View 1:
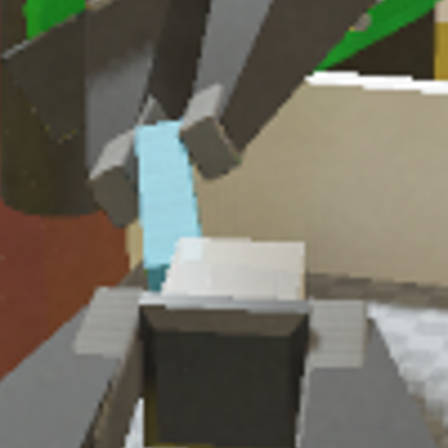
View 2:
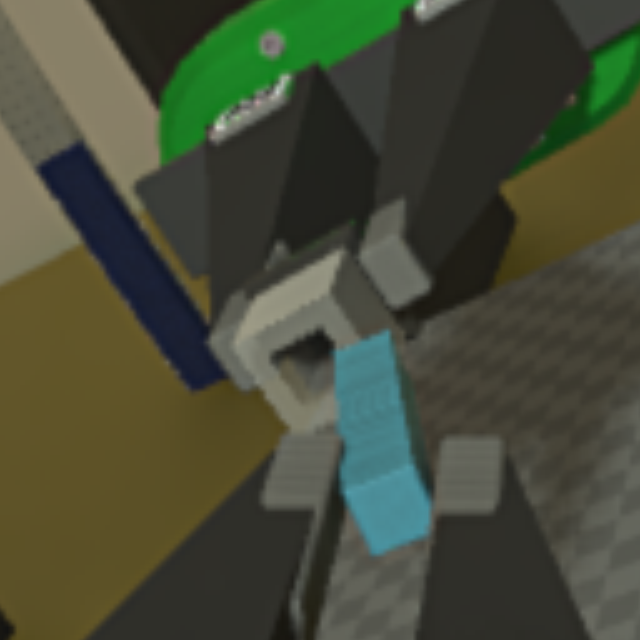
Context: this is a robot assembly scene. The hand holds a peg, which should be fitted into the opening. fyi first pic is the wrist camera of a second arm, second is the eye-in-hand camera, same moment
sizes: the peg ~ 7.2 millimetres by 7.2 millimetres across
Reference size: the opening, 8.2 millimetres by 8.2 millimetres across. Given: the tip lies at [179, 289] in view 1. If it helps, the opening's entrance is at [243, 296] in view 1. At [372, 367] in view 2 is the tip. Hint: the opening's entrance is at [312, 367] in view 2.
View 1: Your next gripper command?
Tilt the peg's rear end 10 degrees to the right, pivoting on its tip. Roll it 10 degrees anticlockwise, as seen from its rear end. Move the peg 7.5 mm to the right and 4.0 mm nearer to the camera. Then push it straight in.

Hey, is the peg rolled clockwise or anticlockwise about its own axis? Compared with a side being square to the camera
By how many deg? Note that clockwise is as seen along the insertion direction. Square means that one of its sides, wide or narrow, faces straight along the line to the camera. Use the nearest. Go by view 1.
Clockwise, 6 degrees

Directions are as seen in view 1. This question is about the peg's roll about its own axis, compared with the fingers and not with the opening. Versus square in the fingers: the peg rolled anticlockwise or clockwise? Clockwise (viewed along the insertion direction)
Anticlockwise

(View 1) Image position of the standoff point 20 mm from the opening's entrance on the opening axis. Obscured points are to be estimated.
[257, 232]

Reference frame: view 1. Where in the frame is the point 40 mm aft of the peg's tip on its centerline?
[166, 168]

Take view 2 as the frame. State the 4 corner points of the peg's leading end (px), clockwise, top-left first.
[333, 351], [388, 329], [411, 382], [357, 404]

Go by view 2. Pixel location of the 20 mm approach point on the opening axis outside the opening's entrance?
[289, 435]

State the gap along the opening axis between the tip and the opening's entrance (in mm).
5.4 mm

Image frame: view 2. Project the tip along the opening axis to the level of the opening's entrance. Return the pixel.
[377, 350]

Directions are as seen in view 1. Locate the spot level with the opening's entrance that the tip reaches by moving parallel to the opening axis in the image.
[174, 308]
